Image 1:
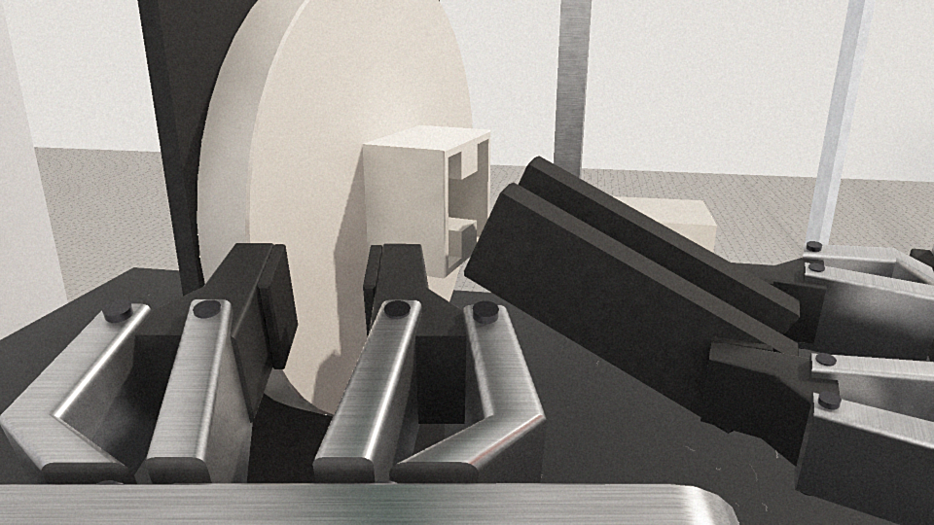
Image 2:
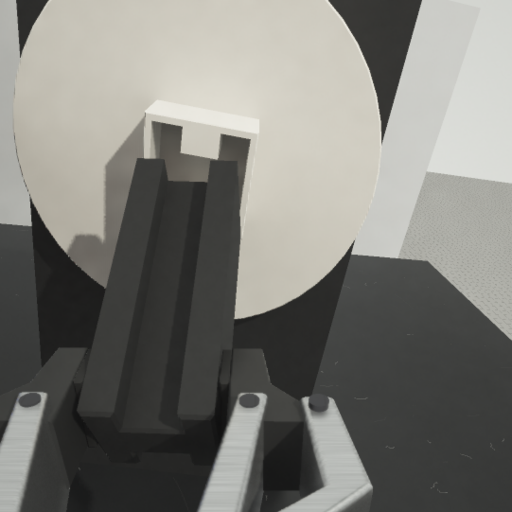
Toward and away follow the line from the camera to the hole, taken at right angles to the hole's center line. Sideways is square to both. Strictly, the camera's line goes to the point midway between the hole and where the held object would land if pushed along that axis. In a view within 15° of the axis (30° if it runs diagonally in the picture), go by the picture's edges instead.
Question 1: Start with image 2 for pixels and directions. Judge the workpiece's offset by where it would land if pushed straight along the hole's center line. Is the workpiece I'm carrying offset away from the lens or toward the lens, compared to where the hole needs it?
It's offset away from the lens.

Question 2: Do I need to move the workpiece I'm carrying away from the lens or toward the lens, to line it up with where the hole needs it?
I need to move it toward the lens.

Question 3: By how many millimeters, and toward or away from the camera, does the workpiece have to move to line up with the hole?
2.9 mm toward the camera.

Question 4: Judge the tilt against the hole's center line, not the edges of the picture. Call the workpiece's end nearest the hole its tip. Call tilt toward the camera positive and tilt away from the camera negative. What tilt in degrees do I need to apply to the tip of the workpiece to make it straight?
-24°

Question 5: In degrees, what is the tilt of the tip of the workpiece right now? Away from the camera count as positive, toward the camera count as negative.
-24°

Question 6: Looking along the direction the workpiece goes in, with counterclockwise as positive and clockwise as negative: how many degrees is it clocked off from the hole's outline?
9°

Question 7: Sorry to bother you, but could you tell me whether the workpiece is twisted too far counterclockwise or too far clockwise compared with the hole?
Counterclockwise
